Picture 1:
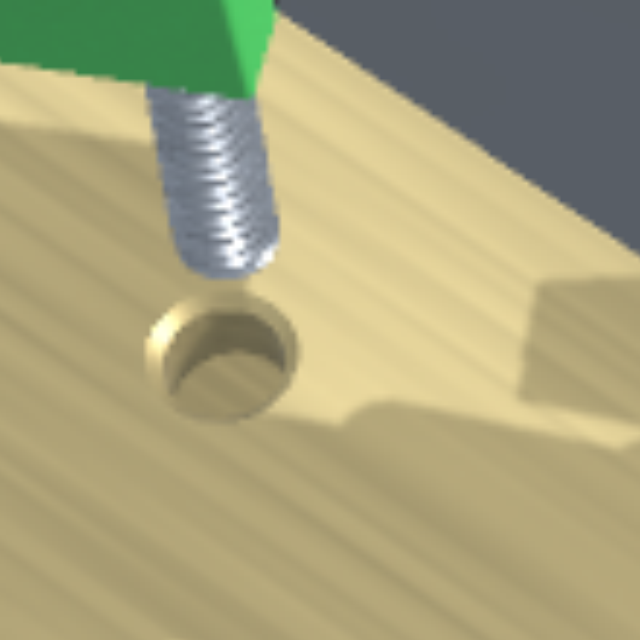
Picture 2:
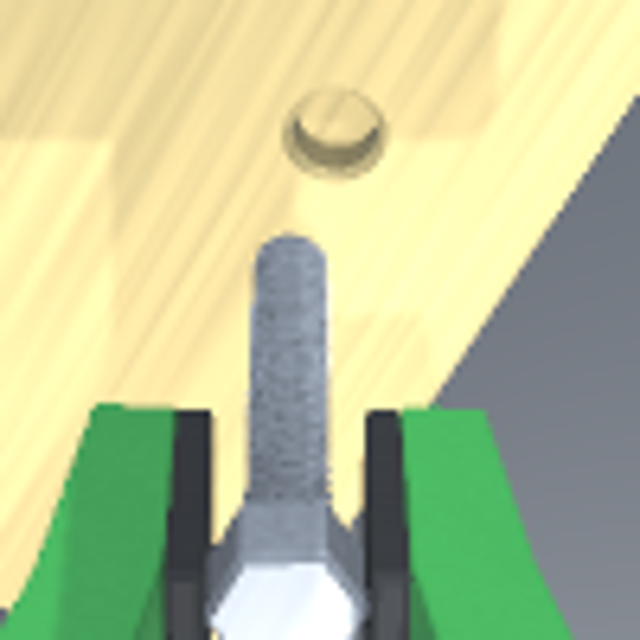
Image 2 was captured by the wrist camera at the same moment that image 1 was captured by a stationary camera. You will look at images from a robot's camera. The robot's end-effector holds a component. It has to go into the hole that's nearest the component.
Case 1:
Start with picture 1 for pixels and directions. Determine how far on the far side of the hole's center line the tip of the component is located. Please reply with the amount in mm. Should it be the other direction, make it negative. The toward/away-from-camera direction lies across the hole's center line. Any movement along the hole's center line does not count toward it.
-3.7

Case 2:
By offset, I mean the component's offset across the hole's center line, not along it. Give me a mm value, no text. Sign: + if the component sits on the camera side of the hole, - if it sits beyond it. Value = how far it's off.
3.7

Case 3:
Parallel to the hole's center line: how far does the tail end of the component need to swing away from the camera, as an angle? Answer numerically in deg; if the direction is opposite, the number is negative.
-3
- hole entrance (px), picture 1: (222, 356)
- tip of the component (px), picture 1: (227, 239)
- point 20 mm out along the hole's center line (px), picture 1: (175, 168)
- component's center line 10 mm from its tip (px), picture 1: (207, 131)
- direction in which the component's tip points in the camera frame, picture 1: [-0.01, 0.44, 0.90]
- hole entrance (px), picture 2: (334, 134)
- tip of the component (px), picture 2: (290, 265)
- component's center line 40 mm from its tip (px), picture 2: (287, 564)
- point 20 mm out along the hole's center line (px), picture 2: (322, 244)
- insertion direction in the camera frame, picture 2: [0.05, -0.47, 0.88]
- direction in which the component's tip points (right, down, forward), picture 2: [-0.01, -0.48, 0.88]
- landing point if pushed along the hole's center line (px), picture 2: (303, 168)
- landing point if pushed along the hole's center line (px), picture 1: (266, 402)

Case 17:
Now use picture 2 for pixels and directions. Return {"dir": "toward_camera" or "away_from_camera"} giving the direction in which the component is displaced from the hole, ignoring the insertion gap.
{"dir": "away_from_camera"}
